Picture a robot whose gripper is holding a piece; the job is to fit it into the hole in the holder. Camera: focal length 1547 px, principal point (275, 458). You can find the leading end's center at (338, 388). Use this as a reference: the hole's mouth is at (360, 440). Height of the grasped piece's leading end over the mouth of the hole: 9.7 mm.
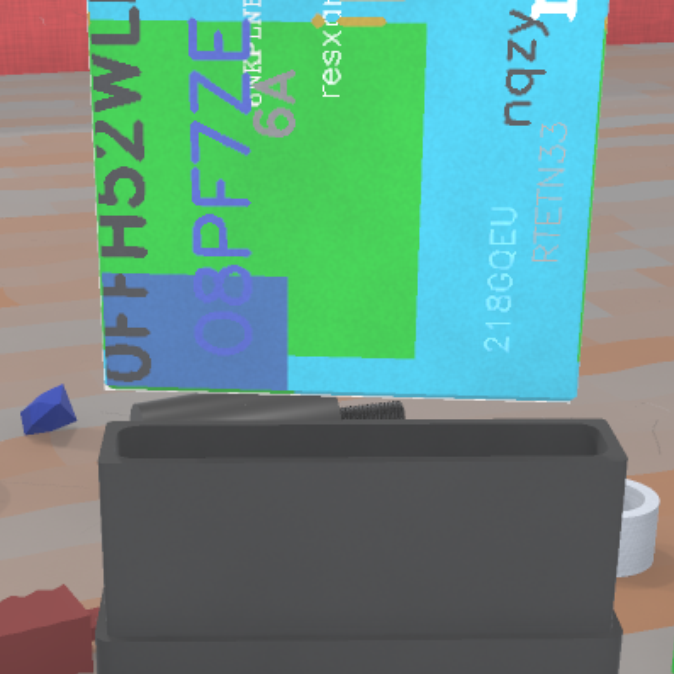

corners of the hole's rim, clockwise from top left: (118, 425), (595, 423), (613, 455), (111, 458)
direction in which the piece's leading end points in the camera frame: [0.00, 0.92, 0.39]
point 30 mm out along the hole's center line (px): (364, 273)
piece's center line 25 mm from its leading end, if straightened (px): (341, 246)
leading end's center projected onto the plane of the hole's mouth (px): (338, 440)
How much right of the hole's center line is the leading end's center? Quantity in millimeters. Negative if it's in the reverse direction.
-3.8
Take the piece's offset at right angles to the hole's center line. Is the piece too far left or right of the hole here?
left
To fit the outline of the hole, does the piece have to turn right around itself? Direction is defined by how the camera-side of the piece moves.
yes
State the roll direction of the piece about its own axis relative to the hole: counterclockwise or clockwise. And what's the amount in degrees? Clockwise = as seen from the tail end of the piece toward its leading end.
5.3° clockwise
